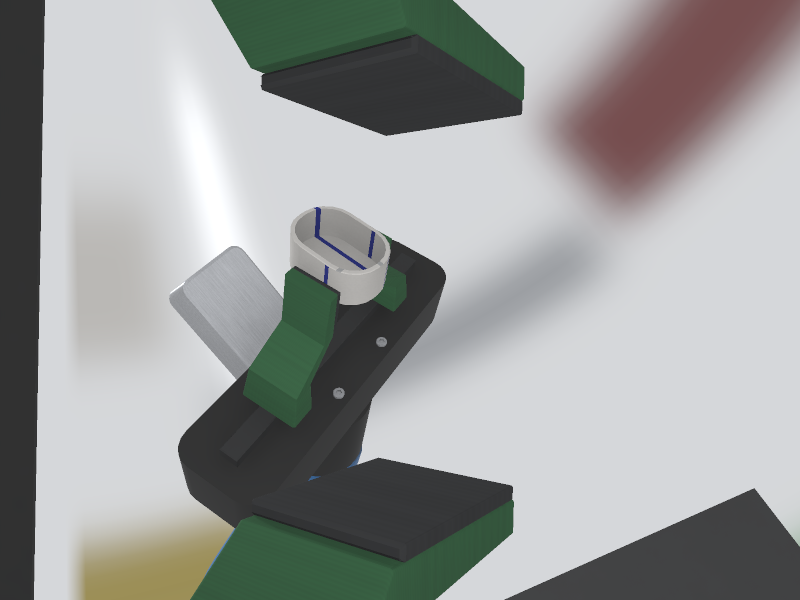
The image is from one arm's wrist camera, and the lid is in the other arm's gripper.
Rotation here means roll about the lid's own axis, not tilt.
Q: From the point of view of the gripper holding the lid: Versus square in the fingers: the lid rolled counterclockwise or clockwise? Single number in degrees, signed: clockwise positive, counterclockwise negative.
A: -6.7
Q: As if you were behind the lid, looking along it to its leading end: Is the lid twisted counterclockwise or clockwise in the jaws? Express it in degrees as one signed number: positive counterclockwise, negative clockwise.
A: 6.7
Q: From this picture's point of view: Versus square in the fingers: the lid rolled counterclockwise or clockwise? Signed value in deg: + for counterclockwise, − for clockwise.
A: -6.7
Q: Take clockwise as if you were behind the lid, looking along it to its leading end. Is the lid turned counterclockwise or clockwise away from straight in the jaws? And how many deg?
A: counterclockwise, 6.7 degrees
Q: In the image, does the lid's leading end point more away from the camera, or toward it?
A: toward
